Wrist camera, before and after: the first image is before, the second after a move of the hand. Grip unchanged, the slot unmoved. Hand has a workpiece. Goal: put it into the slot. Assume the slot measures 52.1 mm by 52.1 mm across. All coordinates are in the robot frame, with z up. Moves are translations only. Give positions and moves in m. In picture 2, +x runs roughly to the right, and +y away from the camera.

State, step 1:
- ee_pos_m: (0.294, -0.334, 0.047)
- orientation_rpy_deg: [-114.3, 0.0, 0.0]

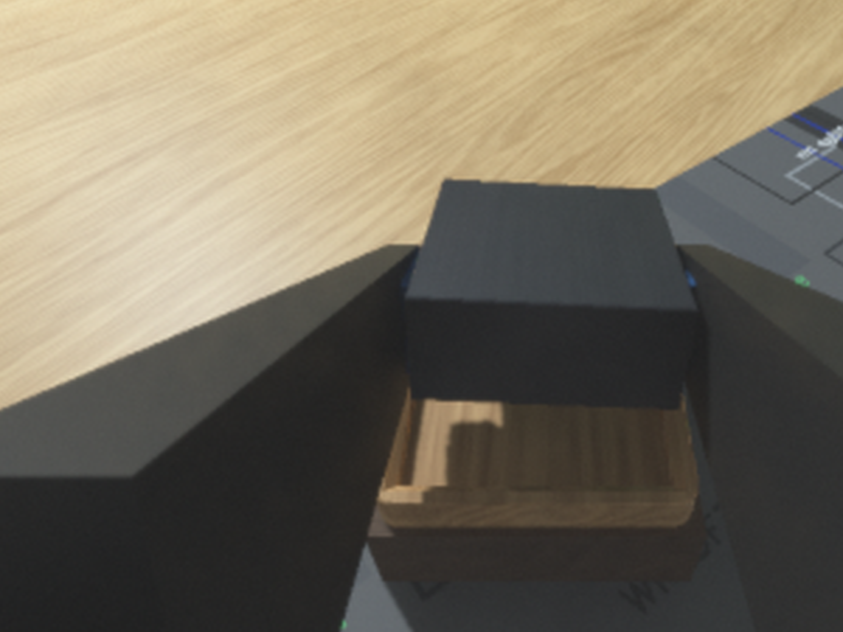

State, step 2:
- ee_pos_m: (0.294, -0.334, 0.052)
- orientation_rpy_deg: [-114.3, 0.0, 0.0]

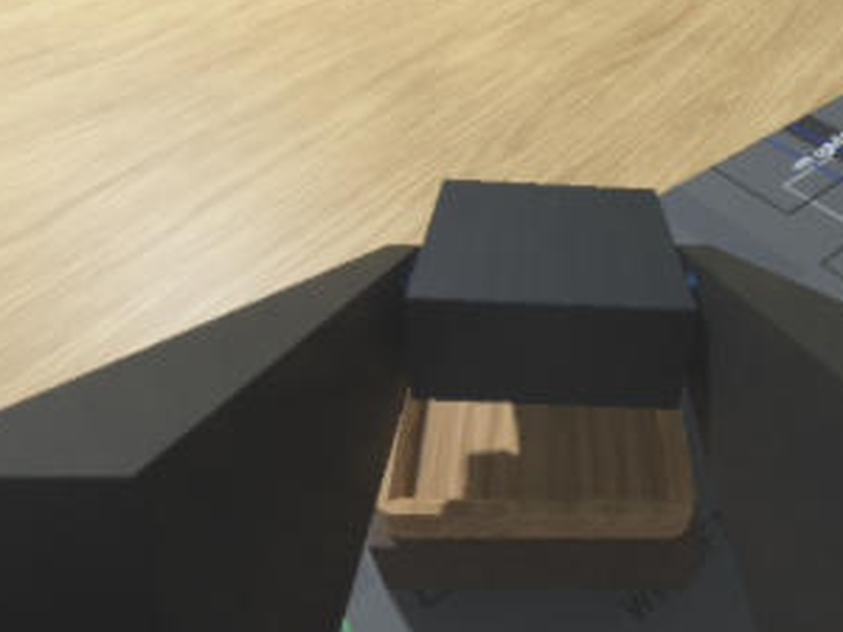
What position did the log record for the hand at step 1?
(0.294, -0.334, 0.047)

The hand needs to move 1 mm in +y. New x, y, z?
(0.294, -0.333, 0.052)

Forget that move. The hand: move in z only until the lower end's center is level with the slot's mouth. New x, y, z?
(0.294, -0.334, 0.035)
